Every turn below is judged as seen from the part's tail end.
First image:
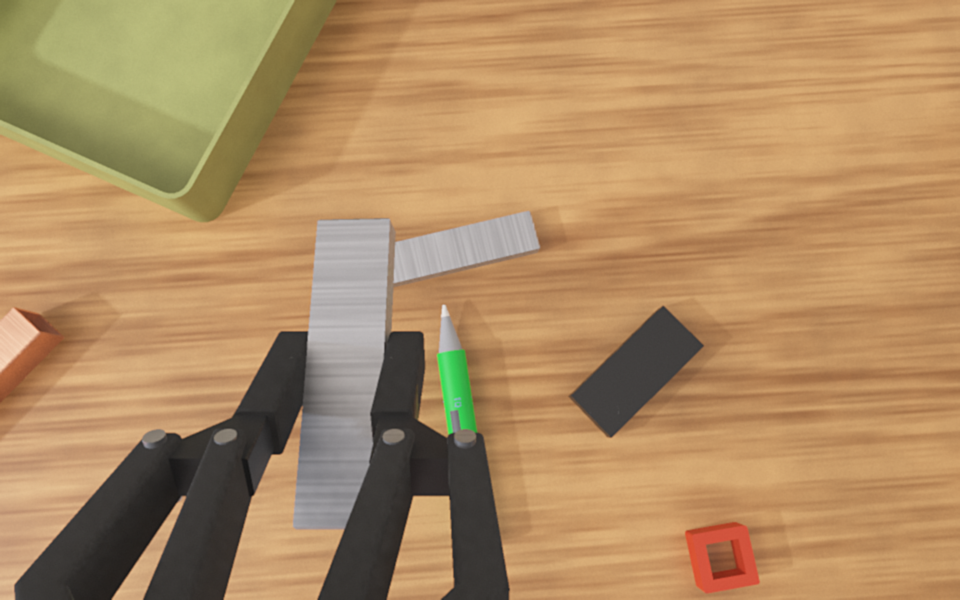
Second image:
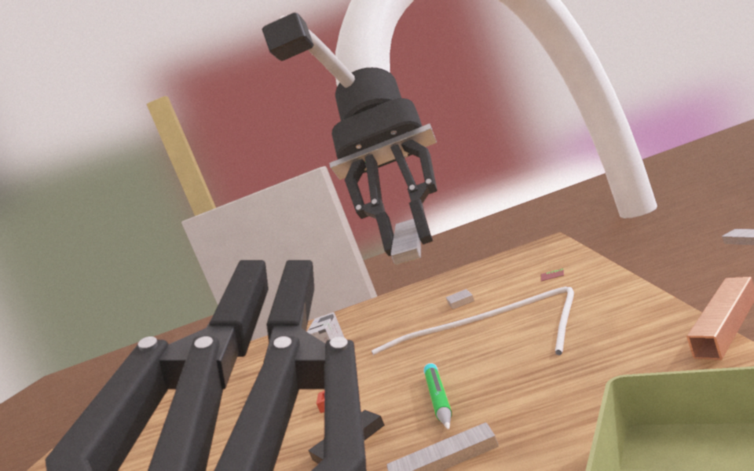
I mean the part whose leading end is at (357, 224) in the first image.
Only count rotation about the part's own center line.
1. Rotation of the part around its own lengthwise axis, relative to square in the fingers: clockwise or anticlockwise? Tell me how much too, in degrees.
3° anticlockwise
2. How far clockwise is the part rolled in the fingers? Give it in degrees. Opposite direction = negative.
-3
